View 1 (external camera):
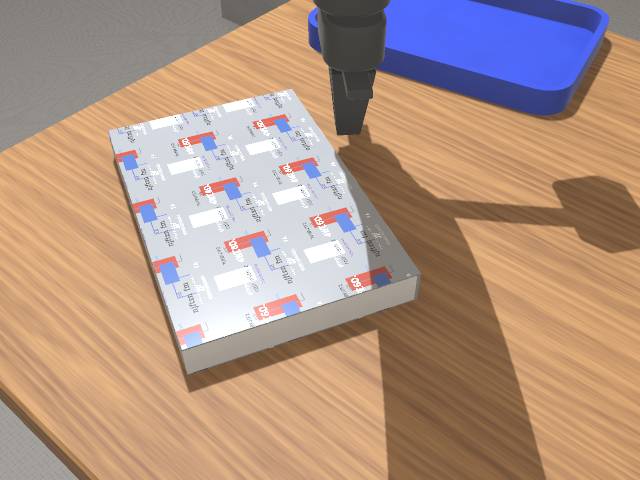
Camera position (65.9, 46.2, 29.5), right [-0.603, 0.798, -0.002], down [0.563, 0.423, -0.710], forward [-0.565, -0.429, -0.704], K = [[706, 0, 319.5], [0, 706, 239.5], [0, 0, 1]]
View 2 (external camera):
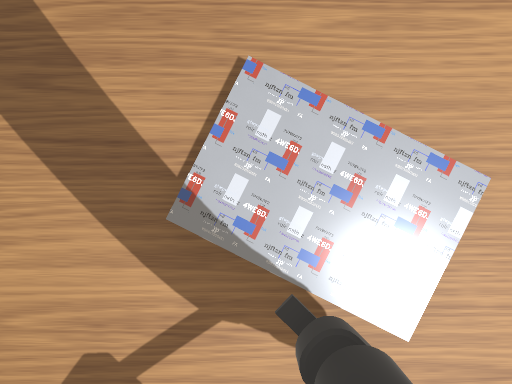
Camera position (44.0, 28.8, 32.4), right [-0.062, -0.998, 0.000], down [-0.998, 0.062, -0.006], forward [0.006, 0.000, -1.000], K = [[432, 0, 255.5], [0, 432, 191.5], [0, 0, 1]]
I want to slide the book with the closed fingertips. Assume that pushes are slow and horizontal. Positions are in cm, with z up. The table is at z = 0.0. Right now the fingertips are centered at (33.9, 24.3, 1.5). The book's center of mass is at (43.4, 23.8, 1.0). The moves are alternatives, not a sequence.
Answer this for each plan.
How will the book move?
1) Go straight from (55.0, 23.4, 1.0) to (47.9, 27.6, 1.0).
It slides, and turns counterclockwise by about 20° (seen from above).
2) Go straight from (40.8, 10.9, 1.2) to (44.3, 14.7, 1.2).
It slides, and turns counterclockwise by about 10° (seen from above).
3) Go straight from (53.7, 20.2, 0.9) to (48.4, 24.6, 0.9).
It slides, and turns counterclockwise by about 10° (seen from above).
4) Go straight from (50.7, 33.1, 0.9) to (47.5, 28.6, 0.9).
It slides along with almost no turn.
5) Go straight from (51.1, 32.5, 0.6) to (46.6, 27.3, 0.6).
It slides along with almost no turn.
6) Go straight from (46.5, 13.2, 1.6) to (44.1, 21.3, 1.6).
It slides, and turns clockwise by about 15° (seen from above).
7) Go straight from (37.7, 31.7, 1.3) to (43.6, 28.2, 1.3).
It slides, and turns clockwise by about 20° (seen from above).
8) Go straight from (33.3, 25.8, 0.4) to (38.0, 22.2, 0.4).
It slides, and turns counterclockwise by about 15° (seen from above).
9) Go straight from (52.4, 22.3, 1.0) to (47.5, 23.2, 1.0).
It slides along with almost no turn.
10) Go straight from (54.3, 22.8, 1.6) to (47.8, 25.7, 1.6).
It slides, and turns counterclockwise by about 15° (seen from above).
